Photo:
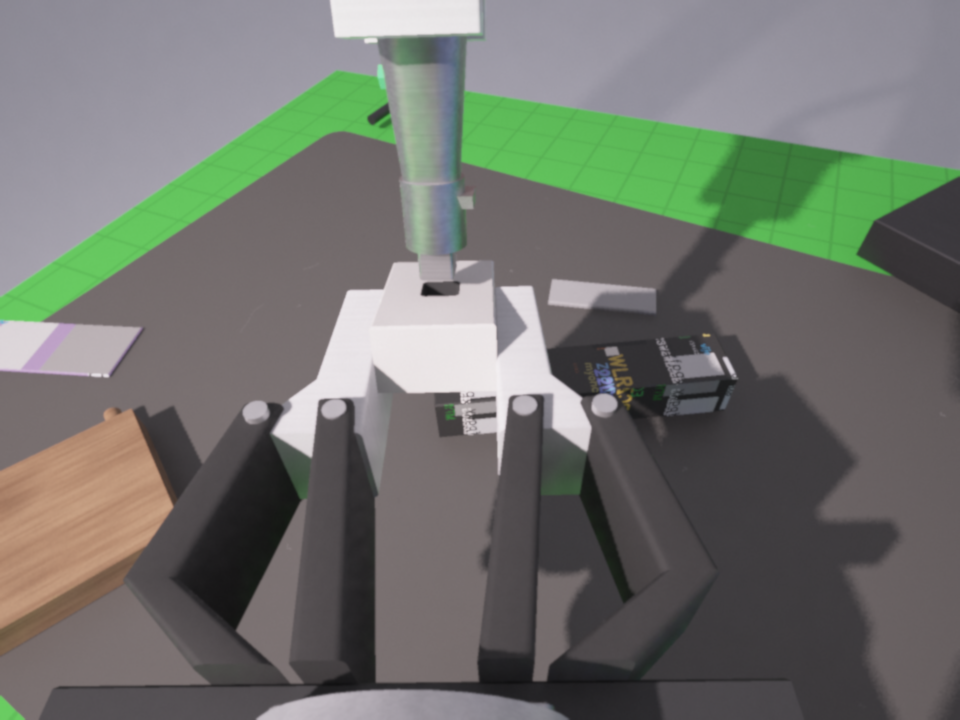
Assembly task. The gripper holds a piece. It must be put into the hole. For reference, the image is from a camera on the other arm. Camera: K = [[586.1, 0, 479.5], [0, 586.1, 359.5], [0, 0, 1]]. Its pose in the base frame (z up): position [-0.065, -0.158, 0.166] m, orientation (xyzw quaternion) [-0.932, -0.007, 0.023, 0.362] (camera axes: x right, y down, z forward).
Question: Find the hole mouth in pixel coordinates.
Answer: (440, 288)
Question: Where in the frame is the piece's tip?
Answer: (438, 273)
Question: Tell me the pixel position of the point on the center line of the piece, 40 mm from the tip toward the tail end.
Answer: (425, 80)
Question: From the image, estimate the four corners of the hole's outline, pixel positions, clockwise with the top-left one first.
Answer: (423, 281), (460, 281), (458, 295), (420, 296)
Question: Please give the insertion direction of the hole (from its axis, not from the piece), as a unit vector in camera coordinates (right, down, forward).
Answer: [0.03, 0.87, 0.50]
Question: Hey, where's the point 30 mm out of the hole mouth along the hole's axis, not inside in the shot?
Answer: (431, 155)
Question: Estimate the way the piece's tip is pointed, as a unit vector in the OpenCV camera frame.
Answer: [0.03, 0.85, 0.53]
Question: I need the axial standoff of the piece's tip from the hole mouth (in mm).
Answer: 4.4 mm
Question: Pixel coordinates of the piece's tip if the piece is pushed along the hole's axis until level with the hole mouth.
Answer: (440, 291)
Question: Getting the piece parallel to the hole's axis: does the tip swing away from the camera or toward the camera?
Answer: toward
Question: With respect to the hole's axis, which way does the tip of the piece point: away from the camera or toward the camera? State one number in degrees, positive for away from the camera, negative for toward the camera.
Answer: 2
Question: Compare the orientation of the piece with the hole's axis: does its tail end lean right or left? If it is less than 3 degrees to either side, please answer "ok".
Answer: ok
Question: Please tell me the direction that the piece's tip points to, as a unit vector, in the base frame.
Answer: [0.00, -0.26, -0.96]
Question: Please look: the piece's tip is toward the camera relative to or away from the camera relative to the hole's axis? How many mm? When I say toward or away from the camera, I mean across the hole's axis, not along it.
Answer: toward, 1.9 mm
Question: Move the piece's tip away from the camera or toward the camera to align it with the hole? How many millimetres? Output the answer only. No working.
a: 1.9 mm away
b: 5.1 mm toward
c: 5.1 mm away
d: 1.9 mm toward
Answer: a
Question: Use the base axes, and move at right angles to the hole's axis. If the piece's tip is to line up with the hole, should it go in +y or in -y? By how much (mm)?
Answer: +y, 1.8 mm
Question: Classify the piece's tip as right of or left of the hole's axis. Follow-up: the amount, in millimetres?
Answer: left, 0.2 mm
